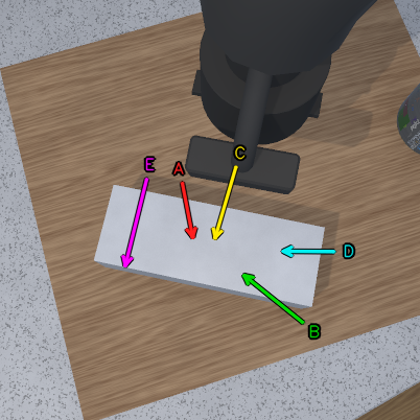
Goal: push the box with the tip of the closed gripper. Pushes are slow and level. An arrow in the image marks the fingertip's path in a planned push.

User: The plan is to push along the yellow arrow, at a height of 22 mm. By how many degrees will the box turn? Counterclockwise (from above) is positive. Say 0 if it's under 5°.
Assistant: 0
